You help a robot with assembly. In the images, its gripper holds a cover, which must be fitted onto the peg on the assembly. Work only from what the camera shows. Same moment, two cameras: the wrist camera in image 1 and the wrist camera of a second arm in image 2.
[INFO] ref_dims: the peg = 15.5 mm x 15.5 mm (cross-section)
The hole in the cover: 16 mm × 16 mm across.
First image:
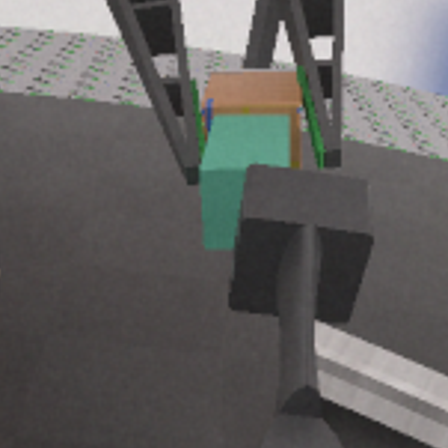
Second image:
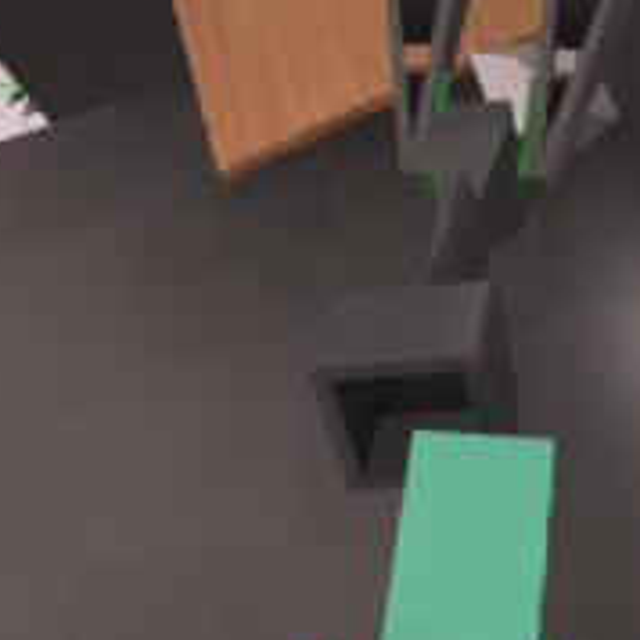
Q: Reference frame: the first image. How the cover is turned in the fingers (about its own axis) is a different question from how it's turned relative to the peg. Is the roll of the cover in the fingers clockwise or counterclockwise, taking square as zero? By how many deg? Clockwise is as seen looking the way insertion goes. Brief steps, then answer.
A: Across its leading end, its midline runs from (239, 209) to (358, 225)
Square in the fingers, that would run from (239, 217) to (359, 218)
So it's rolled about 10° clockwise
Answer: Clockwise, 10°
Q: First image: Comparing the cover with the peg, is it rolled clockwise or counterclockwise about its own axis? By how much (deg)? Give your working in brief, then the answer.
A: Across its leading end, its midline runs from (239, 209) to (358, 225)
Matched to the peg, that would run from (239, 217) to (359, 218)
So it's rolled about 10° clockwise
Answer: Clockwise, 10°
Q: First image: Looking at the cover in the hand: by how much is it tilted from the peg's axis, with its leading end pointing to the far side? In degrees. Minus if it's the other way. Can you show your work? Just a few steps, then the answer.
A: If it were straight, the cover would be seen about 23° from end-on
It's seen about 39° from end-on
Its back end leans 39 - 23 = 16° to the far side, so its leading end points to the near side
Answer: -16
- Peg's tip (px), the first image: (245, 209)
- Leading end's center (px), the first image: (299, 217)
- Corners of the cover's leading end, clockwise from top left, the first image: (247, 161), (371, 179), (346, 268), (232, 253)
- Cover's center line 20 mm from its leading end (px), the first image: (298, 297)
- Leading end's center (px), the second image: (410, 427)
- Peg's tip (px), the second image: (485, 470)
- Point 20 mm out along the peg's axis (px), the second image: (501, 333)
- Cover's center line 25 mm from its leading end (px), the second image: (441, 306)
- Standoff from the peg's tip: 4.8 mm
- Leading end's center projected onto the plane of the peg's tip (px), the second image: (404, 462)
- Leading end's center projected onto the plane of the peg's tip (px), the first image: (299, 206)
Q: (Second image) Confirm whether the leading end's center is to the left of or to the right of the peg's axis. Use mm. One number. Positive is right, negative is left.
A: -9.5
